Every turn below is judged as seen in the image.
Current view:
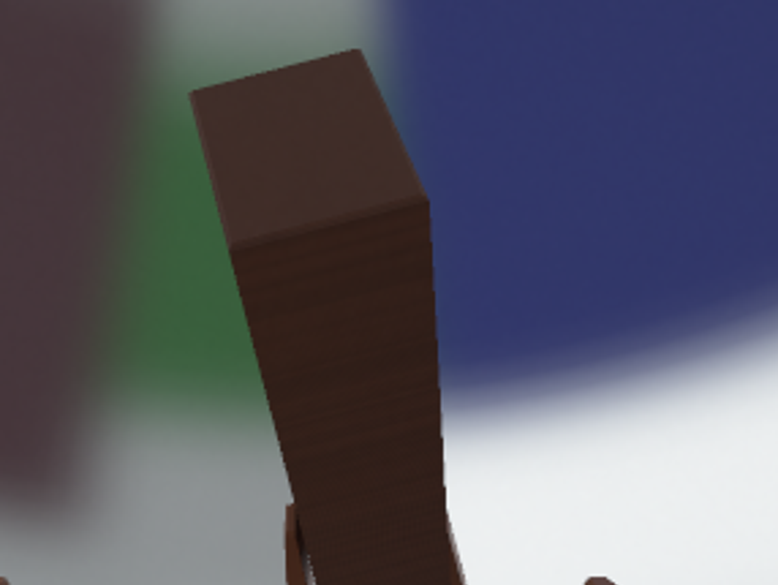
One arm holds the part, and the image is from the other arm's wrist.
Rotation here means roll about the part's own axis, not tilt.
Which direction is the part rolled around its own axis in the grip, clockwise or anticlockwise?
Anticlockwise
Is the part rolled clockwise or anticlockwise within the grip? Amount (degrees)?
12° anticlockwise
